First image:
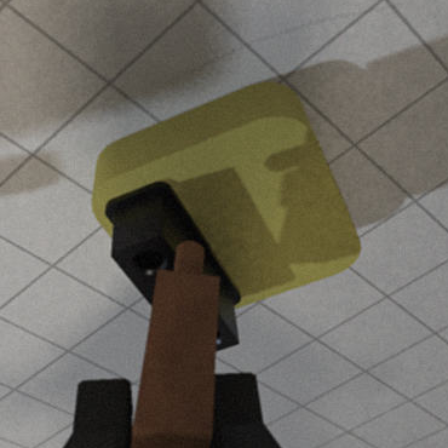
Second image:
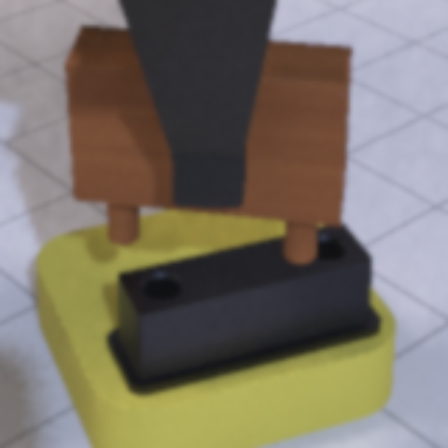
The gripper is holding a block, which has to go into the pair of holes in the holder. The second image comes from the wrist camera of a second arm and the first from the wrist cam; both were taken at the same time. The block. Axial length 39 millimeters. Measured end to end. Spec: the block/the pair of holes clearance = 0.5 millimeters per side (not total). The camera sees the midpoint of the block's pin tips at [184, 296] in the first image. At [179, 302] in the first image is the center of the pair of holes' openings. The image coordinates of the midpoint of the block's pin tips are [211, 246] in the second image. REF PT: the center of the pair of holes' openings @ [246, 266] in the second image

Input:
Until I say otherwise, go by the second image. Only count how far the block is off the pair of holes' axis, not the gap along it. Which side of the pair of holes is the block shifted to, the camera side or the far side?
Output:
The far side, 1 mm.
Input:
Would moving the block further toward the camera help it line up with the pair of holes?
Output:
Yes
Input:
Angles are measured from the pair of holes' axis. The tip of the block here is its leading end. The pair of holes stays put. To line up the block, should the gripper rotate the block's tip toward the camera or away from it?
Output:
Rotate the tip 8° toward the camera.
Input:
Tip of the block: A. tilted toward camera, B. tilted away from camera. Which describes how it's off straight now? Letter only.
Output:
B
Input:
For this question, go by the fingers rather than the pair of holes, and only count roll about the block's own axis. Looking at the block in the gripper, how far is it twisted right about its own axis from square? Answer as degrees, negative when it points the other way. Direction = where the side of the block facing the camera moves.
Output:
-5
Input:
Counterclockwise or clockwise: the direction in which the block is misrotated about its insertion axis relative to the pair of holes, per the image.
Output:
clockwise
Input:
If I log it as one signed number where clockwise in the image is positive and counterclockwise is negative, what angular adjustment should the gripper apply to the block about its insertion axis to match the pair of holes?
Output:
-30°
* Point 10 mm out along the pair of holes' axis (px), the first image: [181, 342]
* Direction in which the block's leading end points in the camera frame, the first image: [0.08, -0.54, 0.84]
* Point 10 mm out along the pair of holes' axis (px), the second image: [247, 215]
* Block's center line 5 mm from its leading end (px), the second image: [211, 223]
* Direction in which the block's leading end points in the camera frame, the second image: [0.00, 0.88, 0.48]
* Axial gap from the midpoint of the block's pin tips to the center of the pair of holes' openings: 3 mm
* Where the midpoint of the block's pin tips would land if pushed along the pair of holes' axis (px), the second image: [211, 261]
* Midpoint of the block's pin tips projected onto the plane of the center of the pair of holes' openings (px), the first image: [183, 284]
